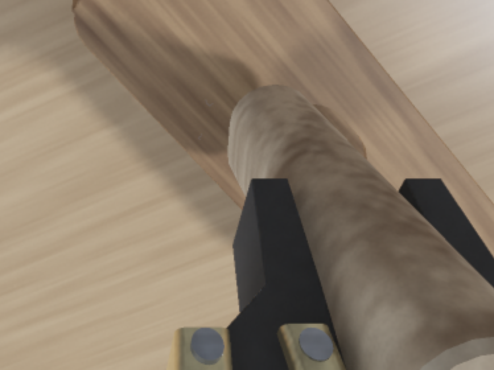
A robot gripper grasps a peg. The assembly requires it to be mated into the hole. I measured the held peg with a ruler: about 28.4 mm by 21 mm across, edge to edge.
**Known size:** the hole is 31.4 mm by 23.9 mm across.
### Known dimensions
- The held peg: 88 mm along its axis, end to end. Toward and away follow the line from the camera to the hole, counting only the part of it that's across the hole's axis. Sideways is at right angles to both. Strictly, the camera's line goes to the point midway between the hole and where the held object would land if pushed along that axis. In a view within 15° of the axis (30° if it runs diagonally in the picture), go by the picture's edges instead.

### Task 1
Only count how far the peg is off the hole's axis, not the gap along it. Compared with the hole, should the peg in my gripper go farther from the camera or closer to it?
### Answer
It should go farther from the camera.
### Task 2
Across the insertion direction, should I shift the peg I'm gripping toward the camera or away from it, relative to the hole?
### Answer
I should shift it away from the camera.
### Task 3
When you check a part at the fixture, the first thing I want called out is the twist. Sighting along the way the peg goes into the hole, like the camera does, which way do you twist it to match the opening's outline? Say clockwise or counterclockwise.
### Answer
counterclockwise
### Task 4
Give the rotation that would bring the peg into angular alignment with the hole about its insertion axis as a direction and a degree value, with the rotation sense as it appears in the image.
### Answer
anticlockwise 42 deg
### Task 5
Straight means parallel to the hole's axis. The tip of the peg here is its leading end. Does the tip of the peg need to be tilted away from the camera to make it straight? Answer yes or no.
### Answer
no
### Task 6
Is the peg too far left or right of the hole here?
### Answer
left
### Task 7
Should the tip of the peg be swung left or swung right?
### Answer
It should be swung right.
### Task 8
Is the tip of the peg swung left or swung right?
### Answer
It's swung left.
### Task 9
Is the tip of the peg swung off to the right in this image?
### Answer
No.
